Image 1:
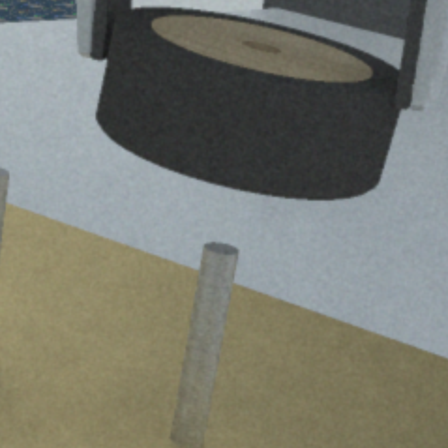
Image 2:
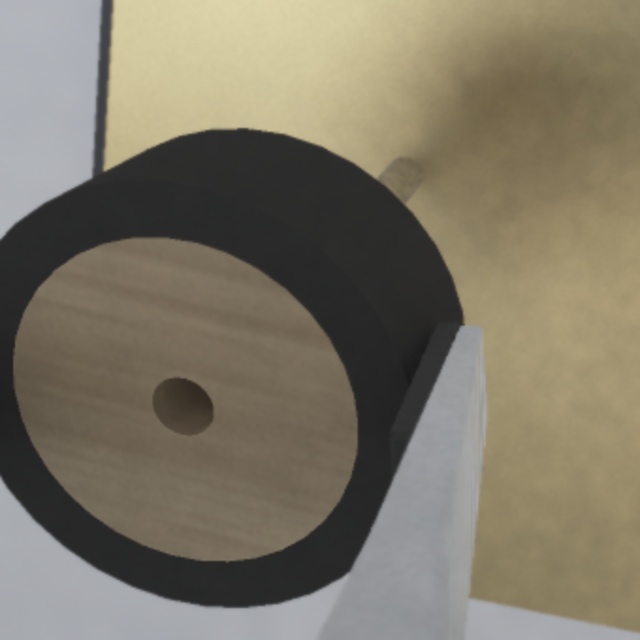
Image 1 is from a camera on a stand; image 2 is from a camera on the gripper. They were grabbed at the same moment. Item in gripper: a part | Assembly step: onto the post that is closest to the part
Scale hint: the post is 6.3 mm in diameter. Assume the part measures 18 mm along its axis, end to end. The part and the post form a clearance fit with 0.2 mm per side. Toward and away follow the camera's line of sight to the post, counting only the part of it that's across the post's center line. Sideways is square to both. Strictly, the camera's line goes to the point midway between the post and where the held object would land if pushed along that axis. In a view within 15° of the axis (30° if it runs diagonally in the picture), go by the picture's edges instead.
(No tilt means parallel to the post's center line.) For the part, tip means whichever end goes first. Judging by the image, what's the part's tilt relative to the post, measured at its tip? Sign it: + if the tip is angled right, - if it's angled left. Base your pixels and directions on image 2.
3.4°
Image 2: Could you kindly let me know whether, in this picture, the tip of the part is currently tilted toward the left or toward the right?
The tip is tilted toward the right.
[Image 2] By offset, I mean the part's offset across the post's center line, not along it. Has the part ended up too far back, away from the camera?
No
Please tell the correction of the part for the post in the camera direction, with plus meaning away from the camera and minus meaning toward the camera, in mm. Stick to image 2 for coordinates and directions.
+1 mm
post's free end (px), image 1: [221, 248]
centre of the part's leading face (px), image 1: [235, 148]
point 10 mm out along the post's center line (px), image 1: [231, 193]
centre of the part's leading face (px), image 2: [267, 324]
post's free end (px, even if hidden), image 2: [324, 270]
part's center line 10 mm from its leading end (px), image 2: [222, 368]
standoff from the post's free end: 18 mm
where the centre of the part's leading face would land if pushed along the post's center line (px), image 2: [324, 258]
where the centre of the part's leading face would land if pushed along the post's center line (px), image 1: [217, 250]
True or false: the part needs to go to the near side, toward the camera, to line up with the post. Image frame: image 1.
False
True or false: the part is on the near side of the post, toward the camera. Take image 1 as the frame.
True
